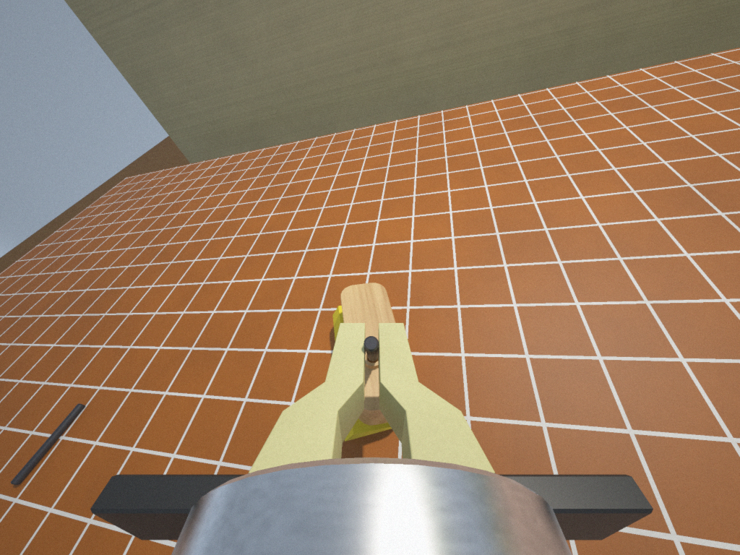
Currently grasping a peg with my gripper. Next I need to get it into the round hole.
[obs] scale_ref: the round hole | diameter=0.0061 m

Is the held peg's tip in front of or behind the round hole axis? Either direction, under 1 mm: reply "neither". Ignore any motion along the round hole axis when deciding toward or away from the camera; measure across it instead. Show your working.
Tip at (372, 356), round hole at (372, 356)
Gap along the axis ≈ 3.3 mm
Pushed straight in, it lands at (372, 359)
Its miss has a component of 3.1 px toward the viewer
Scale that way ≈ 2.05 px/mm
Offset = 3.1 / 2.05 = 1.5 mm
So: In front
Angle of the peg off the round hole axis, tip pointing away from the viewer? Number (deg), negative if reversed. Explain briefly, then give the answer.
If it were straight, the peg would be seen about 27° from end-on
It's seen about 5° from end-on
Its rear end leans 27 - 5 = 22° toward the viewer, so its tip points away from the viewer
So: 22
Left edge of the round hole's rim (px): (366, 356)
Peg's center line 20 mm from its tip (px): (372, 351)
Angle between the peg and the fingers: 56 deg
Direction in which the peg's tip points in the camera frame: [0.02, 0.37, 0.93]
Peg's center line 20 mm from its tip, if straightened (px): (373, 331)
